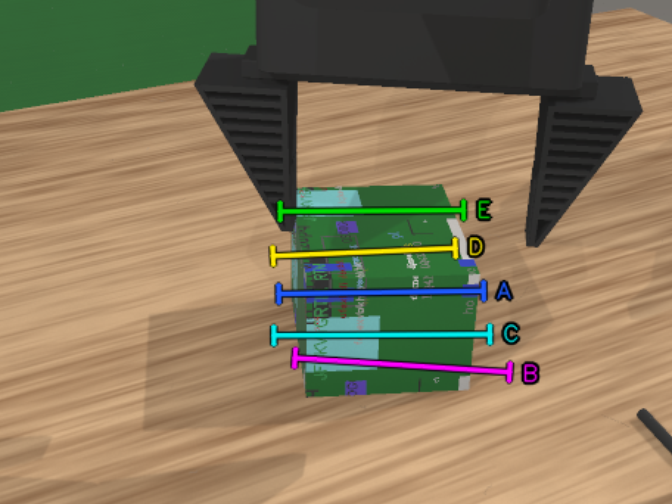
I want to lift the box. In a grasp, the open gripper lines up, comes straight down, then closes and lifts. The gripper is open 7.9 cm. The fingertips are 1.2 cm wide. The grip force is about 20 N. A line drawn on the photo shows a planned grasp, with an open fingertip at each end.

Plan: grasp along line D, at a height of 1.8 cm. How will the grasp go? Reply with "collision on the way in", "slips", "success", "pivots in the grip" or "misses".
success
